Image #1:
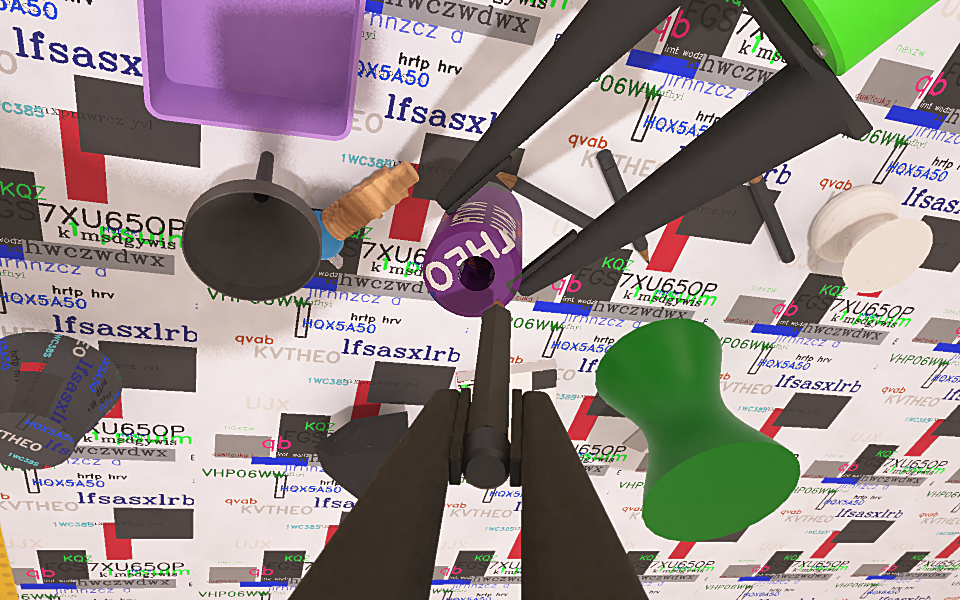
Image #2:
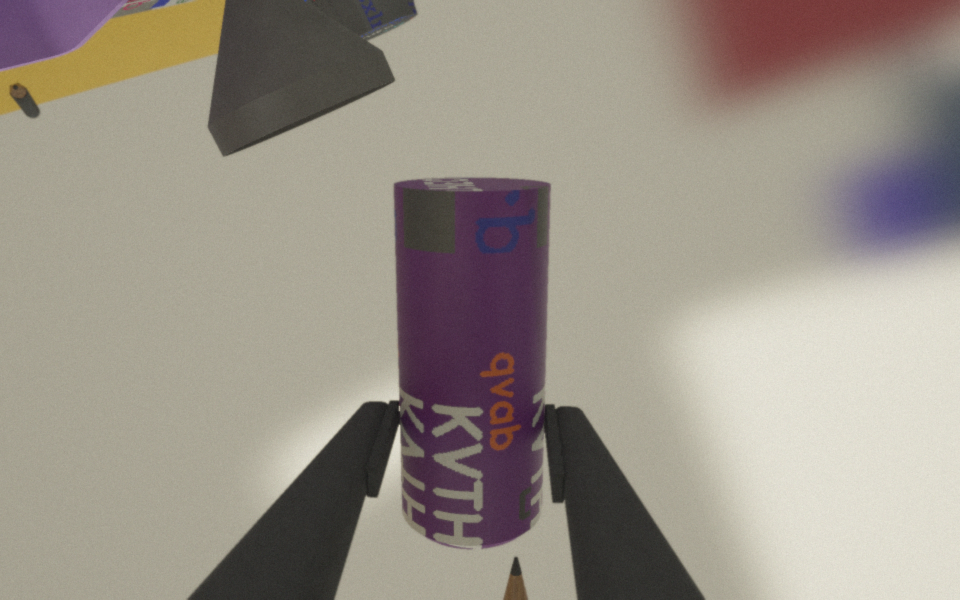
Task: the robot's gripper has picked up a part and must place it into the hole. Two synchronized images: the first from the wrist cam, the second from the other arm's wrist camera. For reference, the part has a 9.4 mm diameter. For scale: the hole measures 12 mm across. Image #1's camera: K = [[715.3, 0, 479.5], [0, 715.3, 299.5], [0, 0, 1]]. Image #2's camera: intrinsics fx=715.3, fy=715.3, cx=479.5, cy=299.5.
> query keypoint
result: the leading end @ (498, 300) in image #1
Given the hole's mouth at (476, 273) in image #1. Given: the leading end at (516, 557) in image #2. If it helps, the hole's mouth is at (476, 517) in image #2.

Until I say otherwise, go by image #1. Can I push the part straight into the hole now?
Not yet. Shift the part 0.008 m to the left and 0.005 m nearer to the camera. Then guide it straight in.
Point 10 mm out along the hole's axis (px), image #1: (474, 283)
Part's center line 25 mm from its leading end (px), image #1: (496, 330)
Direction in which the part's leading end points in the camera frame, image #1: [0.05, -0.34, 0.94]
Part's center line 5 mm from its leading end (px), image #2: (516, 576)
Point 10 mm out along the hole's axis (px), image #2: (476, 555)
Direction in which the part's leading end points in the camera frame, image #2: [-0.01, -0.97, -0.24]
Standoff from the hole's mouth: 0.009 m
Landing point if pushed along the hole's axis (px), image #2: (516, 522)
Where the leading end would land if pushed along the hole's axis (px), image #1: (499, 291)
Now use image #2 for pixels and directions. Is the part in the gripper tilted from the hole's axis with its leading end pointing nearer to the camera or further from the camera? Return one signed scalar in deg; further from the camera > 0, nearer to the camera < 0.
0
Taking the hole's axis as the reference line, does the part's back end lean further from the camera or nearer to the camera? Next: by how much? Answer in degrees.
0 degrees
